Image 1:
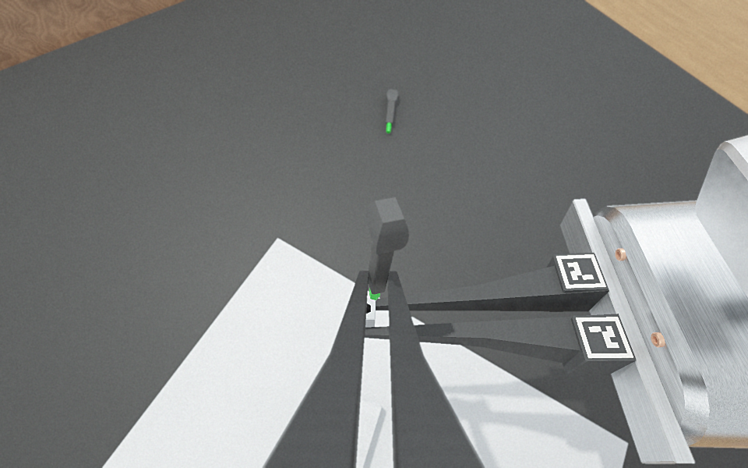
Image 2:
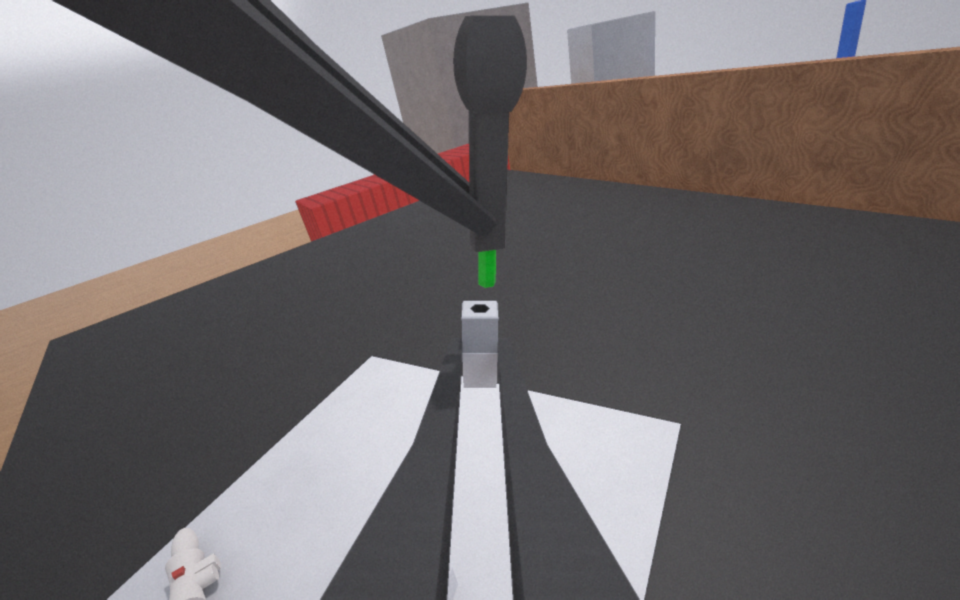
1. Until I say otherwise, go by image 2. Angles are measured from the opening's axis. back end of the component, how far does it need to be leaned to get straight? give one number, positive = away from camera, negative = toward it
+2.5°

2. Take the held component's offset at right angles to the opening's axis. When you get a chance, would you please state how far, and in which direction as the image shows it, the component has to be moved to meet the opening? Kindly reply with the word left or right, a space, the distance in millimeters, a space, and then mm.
left 2 mm

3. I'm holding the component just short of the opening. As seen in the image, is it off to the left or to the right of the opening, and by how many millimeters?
To the right, 2 mm

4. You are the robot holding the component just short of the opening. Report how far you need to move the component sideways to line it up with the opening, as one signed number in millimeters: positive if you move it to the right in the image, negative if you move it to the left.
-2 mm

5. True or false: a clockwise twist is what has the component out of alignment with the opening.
False

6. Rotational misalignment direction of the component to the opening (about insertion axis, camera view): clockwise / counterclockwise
counterclockwise

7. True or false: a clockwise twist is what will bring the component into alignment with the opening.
True

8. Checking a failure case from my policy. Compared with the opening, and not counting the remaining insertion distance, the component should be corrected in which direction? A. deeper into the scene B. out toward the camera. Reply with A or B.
A
